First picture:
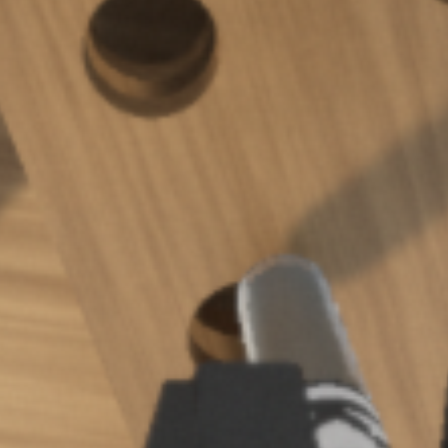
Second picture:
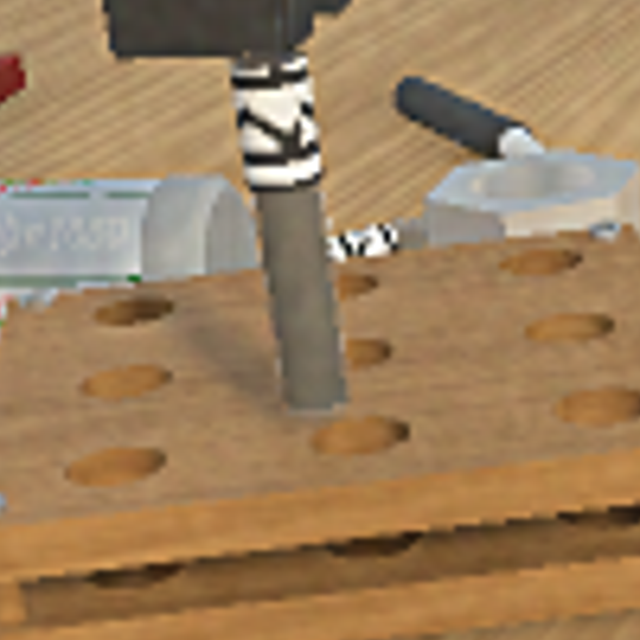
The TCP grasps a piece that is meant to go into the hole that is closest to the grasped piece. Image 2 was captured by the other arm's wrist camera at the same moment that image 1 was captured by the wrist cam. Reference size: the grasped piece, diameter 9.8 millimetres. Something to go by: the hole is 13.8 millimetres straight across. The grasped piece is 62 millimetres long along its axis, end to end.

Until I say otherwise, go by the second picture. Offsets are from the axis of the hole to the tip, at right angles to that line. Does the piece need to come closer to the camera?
Yes.
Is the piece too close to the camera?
No.
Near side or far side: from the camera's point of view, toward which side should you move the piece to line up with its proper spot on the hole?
Near side
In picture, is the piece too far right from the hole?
No
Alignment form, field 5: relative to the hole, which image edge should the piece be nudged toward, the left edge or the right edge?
Right edge
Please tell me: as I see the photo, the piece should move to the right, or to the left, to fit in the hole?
To the right
